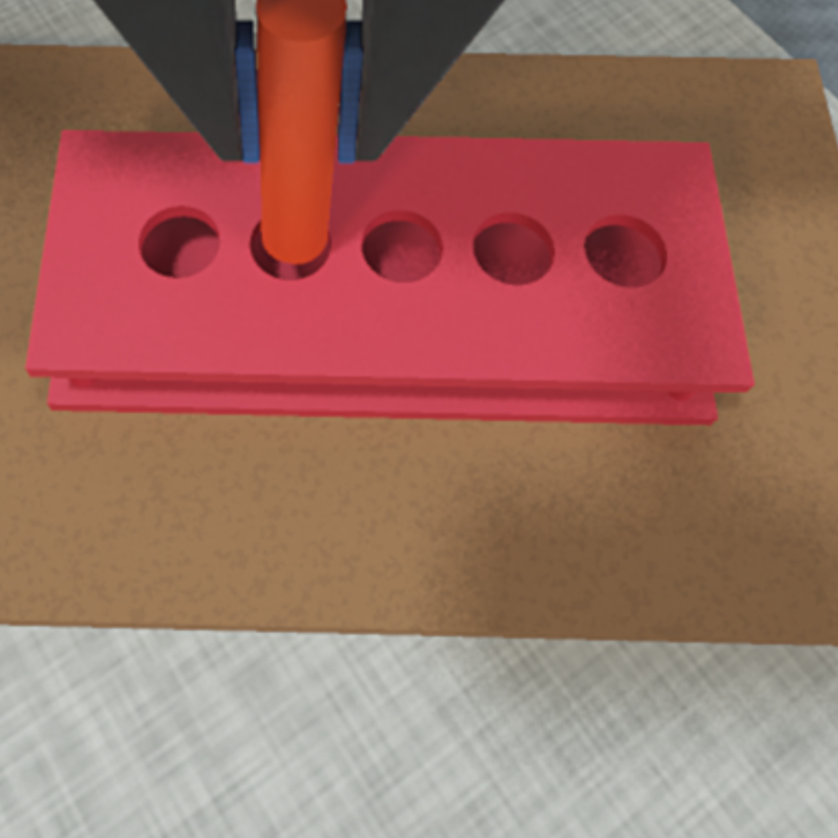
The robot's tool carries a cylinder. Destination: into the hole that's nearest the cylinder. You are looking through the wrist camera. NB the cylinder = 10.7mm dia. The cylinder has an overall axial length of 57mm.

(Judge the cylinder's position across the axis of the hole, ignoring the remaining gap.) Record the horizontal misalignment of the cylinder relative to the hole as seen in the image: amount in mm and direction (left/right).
1 mm right
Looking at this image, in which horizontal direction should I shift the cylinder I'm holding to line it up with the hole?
To the left.
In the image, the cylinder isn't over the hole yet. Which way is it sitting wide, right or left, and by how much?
Right, 1 mm
